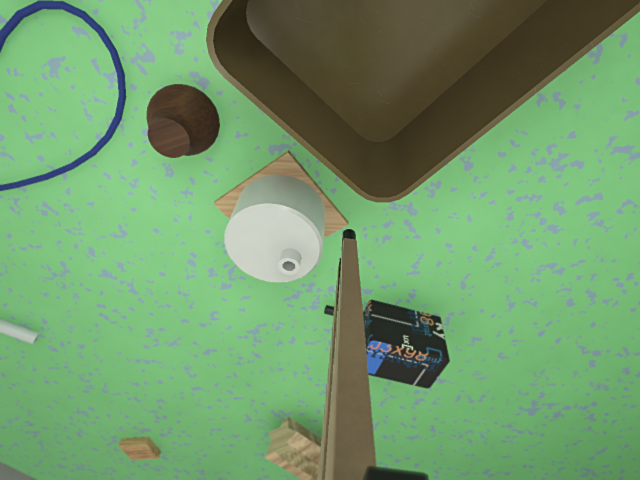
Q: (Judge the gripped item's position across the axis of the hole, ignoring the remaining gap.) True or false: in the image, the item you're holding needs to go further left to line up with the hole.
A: True
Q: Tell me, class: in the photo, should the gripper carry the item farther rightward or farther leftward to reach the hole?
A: It should carry it farther leftward.
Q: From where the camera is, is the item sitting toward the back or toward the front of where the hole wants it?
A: front
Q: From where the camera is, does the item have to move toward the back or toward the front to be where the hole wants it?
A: back
